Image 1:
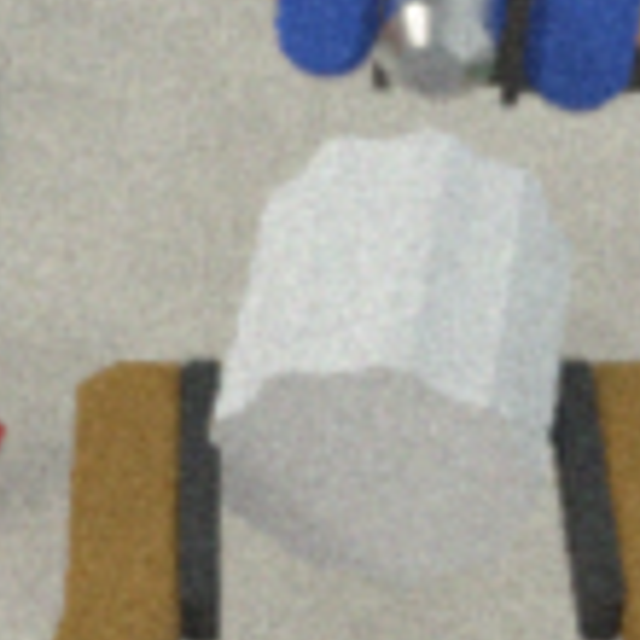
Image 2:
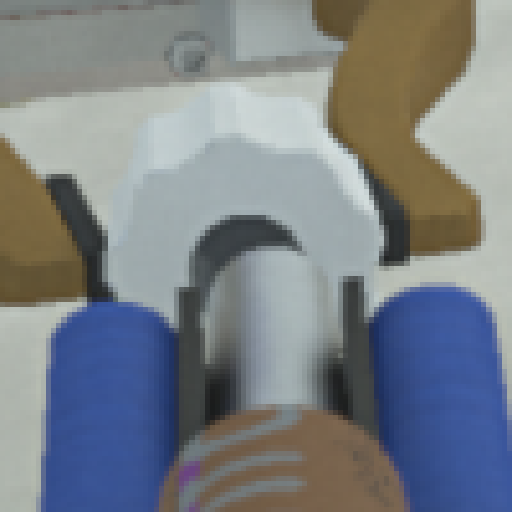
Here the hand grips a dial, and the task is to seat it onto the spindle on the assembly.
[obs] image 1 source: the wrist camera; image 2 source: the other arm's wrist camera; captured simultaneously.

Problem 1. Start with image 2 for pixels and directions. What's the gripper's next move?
Swing the dial's back end 3 degrees toward the viewer, pivoting on its leading end. Move the dial 1.4 mm to the right and 2.4 mm toward the viewer. Then push it straight on.
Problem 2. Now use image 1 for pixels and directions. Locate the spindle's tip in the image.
(430, 69)
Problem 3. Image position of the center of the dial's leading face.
(417, 241)
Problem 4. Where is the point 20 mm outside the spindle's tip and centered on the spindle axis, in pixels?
(373, 290)
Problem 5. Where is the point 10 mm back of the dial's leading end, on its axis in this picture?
(393, 368)
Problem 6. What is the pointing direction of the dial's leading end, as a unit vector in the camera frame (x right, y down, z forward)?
[0.19, -0.73, 0.66]
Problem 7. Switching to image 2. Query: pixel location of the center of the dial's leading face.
(247, 272)
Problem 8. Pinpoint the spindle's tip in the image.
(271, 299)
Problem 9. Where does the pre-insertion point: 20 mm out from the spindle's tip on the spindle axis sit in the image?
(266, 202)
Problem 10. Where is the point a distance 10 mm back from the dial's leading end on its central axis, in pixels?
(242, 234)
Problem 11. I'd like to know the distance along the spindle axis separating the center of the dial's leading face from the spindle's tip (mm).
12.8
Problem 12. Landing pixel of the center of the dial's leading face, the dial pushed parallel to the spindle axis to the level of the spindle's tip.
(248, 340)
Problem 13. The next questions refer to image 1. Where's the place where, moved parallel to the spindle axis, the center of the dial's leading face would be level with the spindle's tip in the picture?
(451, 104)
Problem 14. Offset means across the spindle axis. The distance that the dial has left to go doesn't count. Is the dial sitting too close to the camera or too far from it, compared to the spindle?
Too far
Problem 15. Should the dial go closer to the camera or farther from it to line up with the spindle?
Closer
